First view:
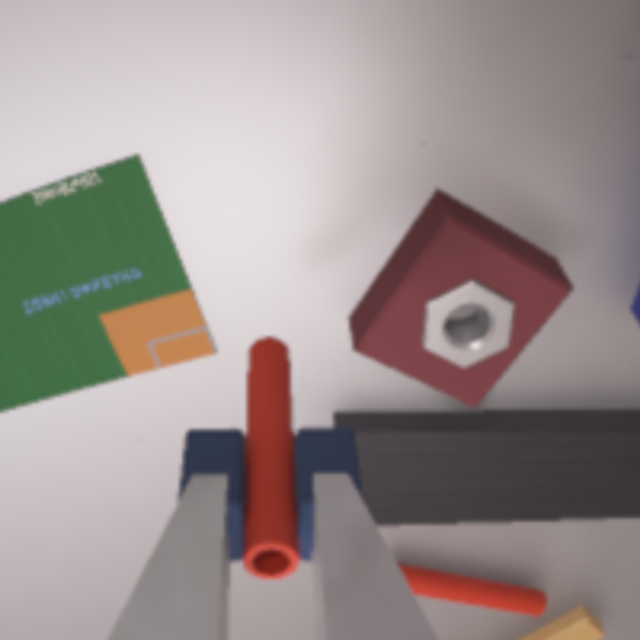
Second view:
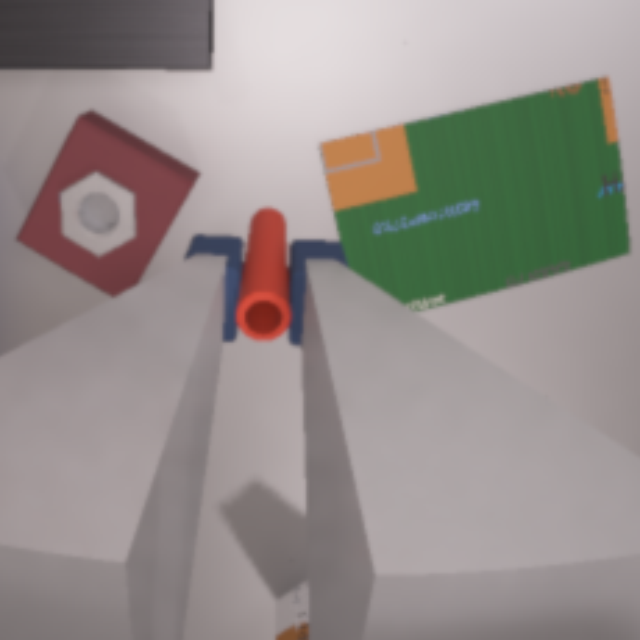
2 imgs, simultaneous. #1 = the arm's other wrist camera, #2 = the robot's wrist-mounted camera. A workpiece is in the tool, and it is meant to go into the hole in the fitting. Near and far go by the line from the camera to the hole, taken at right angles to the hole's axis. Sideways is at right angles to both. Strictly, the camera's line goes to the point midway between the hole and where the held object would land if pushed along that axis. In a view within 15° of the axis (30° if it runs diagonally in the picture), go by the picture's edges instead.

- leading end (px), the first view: (268, 354)
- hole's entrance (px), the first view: (469, 326)
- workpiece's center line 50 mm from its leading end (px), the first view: (270, 529)
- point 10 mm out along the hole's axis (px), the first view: (478, 352)
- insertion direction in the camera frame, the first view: [-0.02, -0.68, 0.73]
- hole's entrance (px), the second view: (96, 215)
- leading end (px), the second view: (268, 225)
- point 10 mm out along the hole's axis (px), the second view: (86, 225)
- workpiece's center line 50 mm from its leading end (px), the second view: (264, 301)
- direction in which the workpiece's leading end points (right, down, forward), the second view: [0.04, -0.18, 0.98]
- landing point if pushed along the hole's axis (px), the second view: (268, 216)
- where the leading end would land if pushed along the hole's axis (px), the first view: (268, 333)
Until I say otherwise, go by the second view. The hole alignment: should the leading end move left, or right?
left
